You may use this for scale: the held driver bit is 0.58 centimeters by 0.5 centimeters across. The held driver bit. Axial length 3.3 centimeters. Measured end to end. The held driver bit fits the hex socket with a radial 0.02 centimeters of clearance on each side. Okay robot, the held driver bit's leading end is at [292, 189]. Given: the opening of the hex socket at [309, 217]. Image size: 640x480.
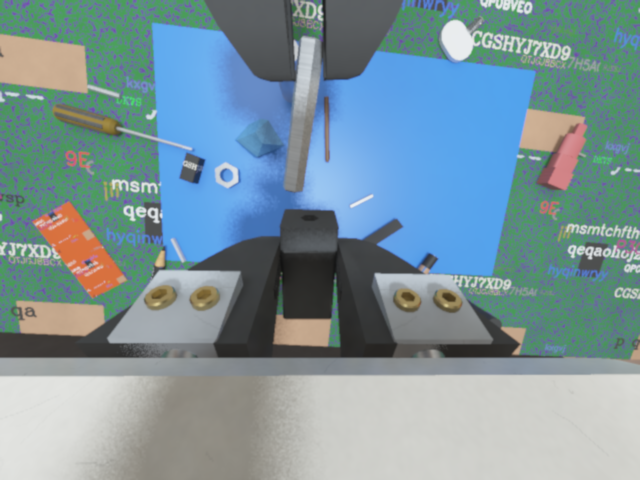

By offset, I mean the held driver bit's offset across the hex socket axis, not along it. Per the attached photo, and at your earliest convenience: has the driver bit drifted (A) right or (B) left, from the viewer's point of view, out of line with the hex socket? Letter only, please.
B
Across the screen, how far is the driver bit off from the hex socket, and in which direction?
5 mm to the left
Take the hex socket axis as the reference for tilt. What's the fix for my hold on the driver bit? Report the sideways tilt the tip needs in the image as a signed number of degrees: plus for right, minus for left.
7.7°
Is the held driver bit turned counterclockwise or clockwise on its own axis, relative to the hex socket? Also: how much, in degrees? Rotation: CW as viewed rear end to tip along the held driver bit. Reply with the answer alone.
Clockwise, 15.4°
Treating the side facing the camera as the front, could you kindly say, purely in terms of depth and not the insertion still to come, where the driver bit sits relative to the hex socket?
In front of it
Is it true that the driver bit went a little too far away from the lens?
No
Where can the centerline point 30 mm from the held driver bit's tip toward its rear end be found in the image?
[310, 56]
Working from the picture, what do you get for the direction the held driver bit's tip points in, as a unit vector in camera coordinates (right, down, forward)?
[-0.17, 0.87, 0.45]
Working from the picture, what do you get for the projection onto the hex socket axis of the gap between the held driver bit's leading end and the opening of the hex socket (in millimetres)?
12 mm
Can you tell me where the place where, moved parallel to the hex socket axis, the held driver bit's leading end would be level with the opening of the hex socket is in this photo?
[293, 230]
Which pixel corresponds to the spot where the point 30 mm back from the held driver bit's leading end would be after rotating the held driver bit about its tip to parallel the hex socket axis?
[291, 54]
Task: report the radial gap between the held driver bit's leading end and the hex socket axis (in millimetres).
12 mm
